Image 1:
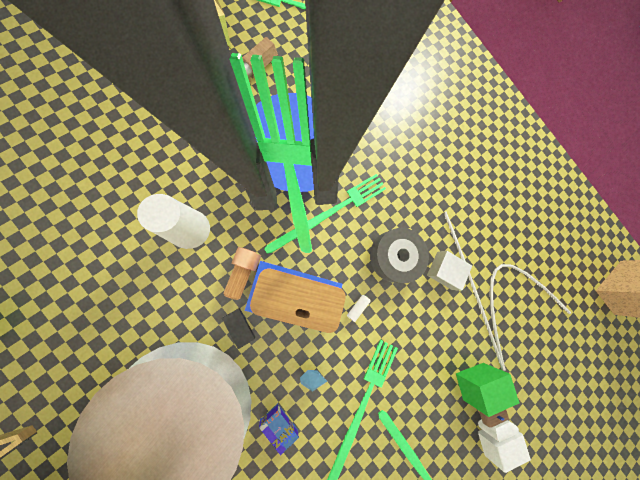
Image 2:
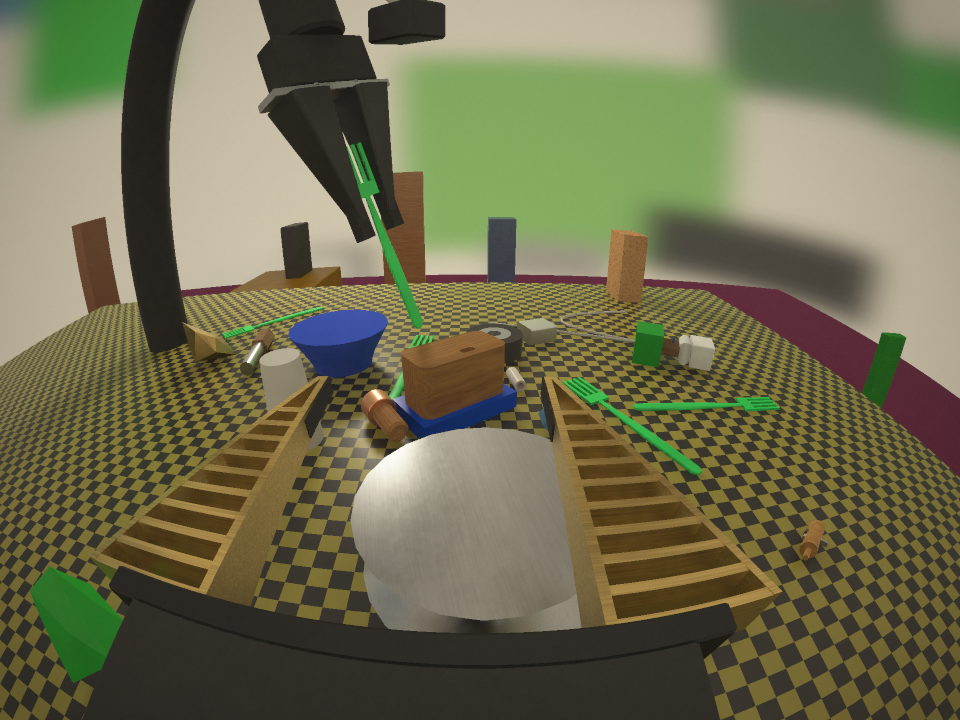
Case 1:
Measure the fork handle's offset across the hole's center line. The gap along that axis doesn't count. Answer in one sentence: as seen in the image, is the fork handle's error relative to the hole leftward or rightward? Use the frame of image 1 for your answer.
Its error is rightward.
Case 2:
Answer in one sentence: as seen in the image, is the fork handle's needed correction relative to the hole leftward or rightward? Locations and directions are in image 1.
Its needed correction is leftward.
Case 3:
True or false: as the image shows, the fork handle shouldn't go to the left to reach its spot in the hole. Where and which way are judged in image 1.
False
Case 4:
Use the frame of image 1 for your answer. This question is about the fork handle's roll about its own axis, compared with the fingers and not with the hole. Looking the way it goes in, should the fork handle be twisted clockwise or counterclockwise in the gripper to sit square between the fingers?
It should be twisted counterclockwise in the gripper.
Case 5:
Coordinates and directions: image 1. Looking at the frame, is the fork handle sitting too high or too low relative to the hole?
Too high
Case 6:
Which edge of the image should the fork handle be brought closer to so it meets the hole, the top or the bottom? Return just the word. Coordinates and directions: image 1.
bottom
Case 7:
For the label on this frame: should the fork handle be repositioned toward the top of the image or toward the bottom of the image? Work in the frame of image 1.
Bottom
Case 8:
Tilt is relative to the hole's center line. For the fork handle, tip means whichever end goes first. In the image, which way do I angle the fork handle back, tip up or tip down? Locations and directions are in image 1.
Tip up
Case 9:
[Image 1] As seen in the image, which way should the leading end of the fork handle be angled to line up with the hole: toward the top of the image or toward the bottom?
top
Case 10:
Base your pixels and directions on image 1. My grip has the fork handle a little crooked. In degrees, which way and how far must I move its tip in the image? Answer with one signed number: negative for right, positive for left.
11.0°
